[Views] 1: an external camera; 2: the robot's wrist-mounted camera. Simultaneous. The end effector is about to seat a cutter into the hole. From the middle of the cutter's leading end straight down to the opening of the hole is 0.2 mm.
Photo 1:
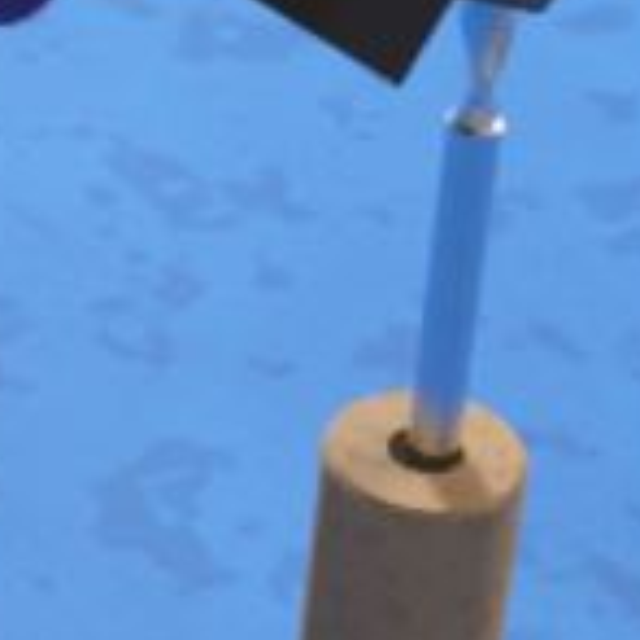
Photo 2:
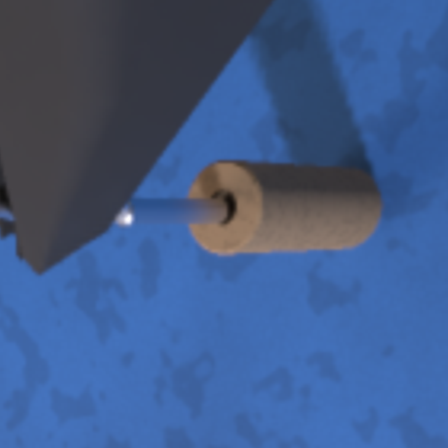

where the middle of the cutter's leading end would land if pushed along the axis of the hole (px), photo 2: x=219, y=211
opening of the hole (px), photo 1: x=425, y=449
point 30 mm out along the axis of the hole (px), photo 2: x=83, y=205
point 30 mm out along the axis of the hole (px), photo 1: x=485, y=2
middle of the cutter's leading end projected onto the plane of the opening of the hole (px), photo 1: x=433, y=445
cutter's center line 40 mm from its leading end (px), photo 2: x=23, y=211
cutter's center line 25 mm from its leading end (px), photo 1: x=481, y=73
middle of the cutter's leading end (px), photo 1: x=433, y=443
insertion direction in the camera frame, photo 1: [-0.05, 0.84, 0.54]
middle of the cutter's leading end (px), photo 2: x=218, y=211
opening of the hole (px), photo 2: x=222, y=207
